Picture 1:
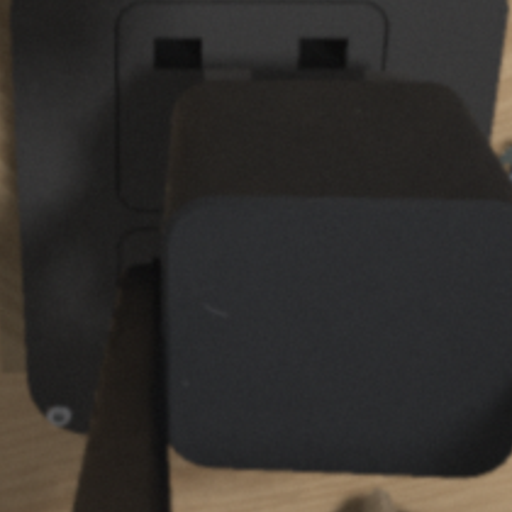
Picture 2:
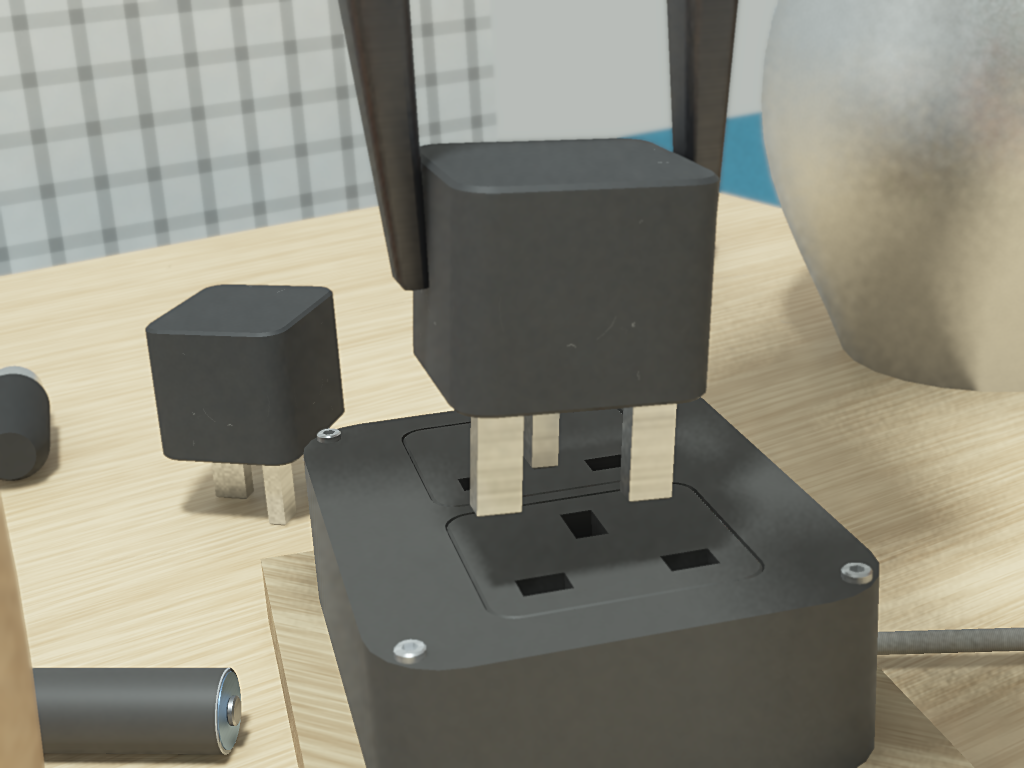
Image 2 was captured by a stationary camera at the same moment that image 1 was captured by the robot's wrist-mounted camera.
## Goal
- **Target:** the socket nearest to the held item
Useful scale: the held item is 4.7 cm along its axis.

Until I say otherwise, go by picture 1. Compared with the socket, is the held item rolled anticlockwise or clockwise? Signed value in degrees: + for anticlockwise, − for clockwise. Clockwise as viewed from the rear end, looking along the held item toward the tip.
1
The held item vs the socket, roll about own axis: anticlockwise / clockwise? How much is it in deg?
Anticlockwise, 1°
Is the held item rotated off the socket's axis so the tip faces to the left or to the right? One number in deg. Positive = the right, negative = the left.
4
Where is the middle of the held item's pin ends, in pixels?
(303, 143)
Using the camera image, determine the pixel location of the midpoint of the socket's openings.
(247, 110)
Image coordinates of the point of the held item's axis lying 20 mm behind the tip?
(317, 213)
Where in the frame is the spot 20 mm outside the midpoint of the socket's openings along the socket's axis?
(263, 170)
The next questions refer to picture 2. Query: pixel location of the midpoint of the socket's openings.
(598, 544)
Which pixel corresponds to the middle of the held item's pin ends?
(551, 478)
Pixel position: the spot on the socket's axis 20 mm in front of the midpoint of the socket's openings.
(593, 420)
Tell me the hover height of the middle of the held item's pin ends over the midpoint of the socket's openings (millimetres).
11.9 mm
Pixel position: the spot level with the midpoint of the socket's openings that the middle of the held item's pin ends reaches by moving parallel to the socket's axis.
(555, 551)
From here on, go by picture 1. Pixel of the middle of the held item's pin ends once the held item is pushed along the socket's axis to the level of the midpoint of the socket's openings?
(291, 109)
